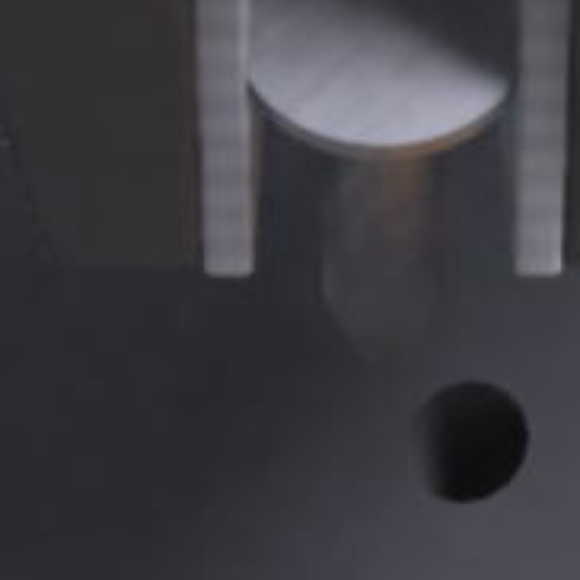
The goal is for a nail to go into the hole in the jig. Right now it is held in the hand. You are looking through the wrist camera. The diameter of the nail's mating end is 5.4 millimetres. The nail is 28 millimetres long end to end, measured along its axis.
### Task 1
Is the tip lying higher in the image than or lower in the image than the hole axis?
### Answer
higher
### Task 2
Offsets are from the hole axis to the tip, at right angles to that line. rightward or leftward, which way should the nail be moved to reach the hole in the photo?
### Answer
rightward
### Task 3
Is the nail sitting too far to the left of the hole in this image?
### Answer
Yes
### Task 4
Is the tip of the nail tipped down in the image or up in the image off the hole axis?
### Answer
down
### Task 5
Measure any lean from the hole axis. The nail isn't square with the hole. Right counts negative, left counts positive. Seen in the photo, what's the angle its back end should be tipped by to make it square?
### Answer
17.6°
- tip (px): (382, 373)
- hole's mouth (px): (466, 441)
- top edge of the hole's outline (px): (466, 381)
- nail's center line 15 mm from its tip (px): (382, 202)
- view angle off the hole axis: 24.0°
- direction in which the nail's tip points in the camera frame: [0.00, 0.51, 0.86]
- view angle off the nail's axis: 29.9°
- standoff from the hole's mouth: 4.5 mm
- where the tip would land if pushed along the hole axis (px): (409, 402)
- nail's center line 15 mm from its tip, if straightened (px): (277, 261)
